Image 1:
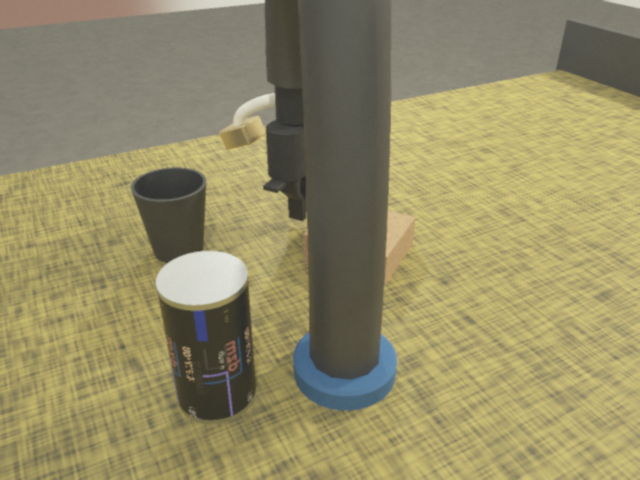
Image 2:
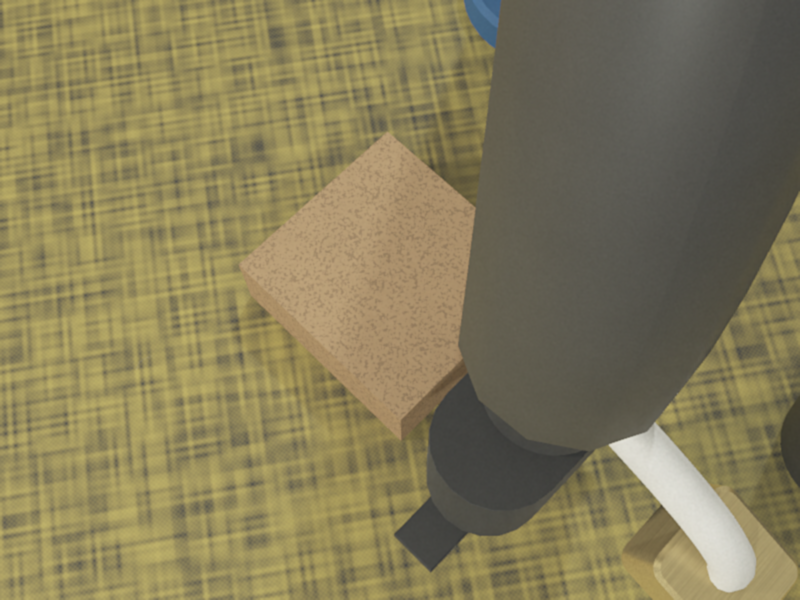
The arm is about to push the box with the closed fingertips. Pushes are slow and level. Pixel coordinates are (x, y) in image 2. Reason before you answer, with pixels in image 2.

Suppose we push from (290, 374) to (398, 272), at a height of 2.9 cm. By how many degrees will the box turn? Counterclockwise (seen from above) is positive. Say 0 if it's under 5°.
Center of mass: (394, 284)
Looking along the push, its line passes 0.1 cm right of the center of mass.
That leaves almost no lever to turn it.
Answer: 0
